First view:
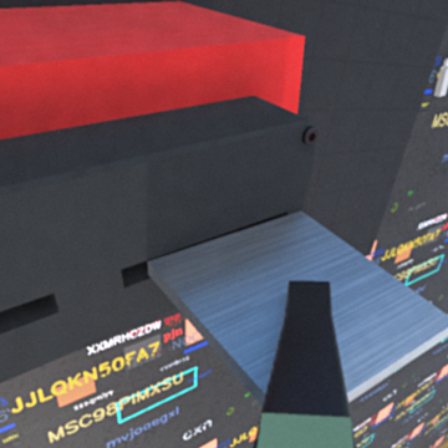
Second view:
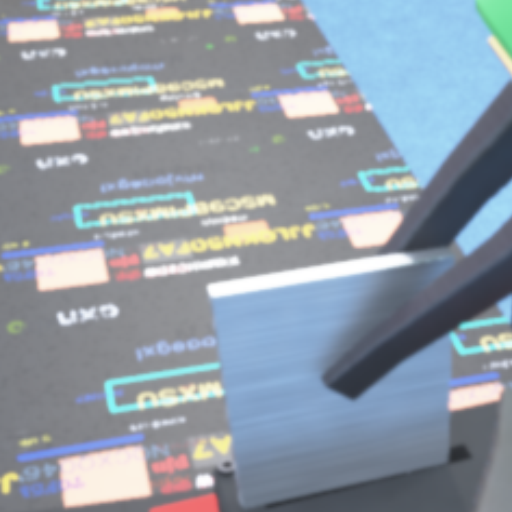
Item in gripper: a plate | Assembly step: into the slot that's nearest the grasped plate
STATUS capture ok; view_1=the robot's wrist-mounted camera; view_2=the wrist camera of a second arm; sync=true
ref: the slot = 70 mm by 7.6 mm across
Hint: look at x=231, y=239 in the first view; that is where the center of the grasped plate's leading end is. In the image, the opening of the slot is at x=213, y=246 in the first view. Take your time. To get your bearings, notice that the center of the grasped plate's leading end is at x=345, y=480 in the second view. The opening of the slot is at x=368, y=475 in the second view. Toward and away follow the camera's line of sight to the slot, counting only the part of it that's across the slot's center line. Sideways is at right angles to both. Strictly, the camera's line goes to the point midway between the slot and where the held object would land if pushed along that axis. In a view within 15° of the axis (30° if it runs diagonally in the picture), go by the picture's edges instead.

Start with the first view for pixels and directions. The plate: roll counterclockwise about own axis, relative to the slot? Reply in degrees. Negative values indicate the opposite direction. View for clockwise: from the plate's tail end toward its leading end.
-1
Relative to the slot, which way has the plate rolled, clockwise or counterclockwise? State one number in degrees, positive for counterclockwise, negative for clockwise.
-1
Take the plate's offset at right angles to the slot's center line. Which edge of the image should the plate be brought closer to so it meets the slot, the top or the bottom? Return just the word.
bottom
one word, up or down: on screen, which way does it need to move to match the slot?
down
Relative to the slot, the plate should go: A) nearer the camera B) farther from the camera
A
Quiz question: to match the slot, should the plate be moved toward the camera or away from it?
Toward it
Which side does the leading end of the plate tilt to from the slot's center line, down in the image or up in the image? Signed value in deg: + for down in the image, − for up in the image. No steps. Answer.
-2
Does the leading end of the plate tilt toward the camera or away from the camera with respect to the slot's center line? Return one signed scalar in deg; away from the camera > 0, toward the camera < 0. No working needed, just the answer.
-3
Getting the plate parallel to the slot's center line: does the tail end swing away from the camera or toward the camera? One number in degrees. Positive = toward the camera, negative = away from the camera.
+3
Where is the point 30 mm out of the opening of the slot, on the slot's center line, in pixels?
x=264, y=288
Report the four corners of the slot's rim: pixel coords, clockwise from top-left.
x=120, y=269, x=287, y=211, x=286, y=227, x=124, y=288
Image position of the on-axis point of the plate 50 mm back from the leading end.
x=324, y=321
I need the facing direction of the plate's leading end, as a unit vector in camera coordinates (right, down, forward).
[-0.61, -0.56, 0.56]
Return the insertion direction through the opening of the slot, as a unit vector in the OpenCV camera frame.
[-0.61, -0.51, 0.60]
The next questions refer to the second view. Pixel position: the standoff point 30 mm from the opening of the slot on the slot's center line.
x=368, y=402
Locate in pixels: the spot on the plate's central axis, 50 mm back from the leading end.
x=338, y=347
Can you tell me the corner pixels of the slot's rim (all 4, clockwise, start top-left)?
x=259, y=492, x=464, y=443, x=473, y=458, x=265, y=508
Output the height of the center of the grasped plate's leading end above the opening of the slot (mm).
0 mm
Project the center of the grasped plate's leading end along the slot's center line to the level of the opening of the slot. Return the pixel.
x=345, y=481
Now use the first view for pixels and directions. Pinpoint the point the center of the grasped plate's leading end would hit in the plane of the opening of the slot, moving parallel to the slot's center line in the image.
x=231, y=239
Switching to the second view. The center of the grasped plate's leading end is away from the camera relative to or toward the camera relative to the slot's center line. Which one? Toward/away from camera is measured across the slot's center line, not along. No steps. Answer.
toward
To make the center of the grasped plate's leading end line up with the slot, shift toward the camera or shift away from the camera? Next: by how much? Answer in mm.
away, 3 mm
